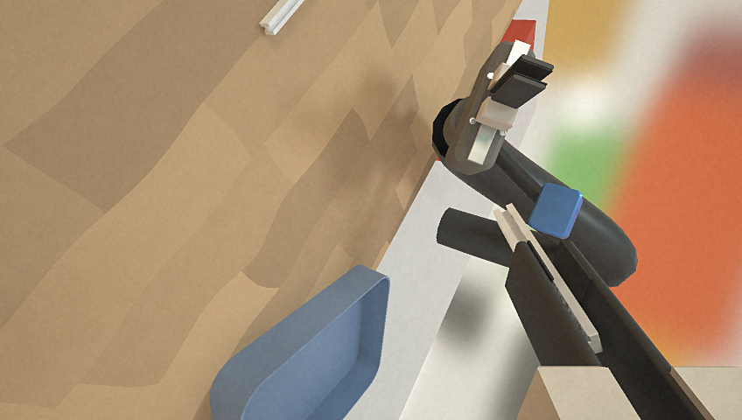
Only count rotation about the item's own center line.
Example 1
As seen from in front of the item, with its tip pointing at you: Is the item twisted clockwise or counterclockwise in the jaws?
Clockwise
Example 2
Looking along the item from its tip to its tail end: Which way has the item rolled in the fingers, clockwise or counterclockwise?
Clockwise
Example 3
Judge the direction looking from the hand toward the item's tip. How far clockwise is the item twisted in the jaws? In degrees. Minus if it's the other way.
-27
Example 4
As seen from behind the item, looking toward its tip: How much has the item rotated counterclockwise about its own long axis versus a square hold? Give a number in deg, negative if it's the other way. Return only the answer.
+27
